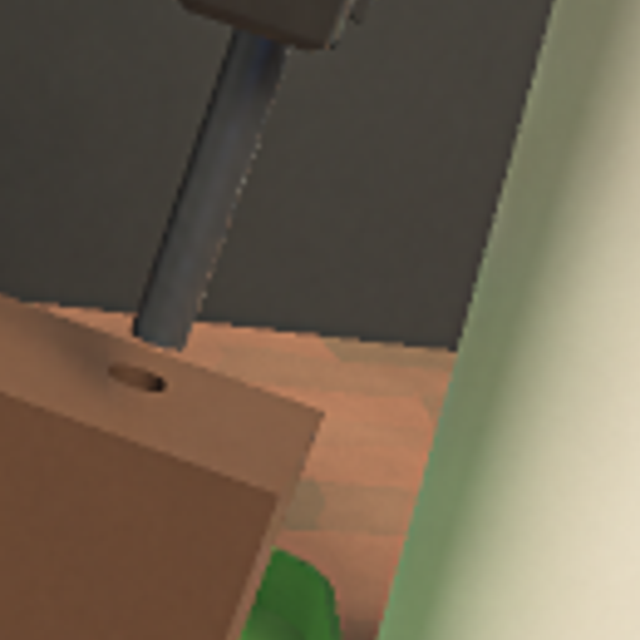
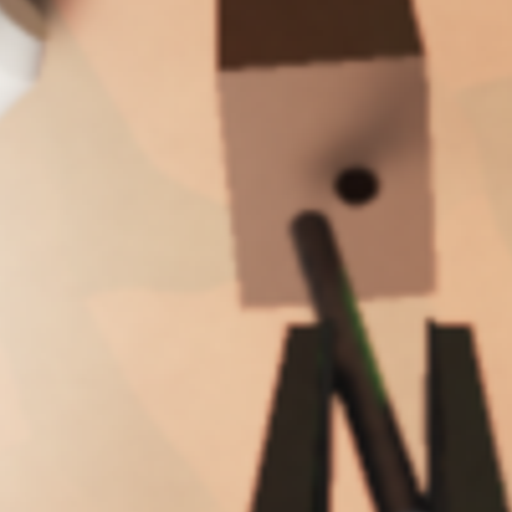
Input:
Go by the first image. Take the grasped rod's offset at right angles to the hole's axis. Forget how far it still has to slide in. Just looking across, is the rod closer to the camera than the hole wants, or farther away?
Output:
closer
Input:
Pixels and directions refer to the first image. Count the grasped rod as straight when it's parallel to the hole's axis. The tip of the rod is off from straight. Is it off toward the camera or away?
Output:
toward
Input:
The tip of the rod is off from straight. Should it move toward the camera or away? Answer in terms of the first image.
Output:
away
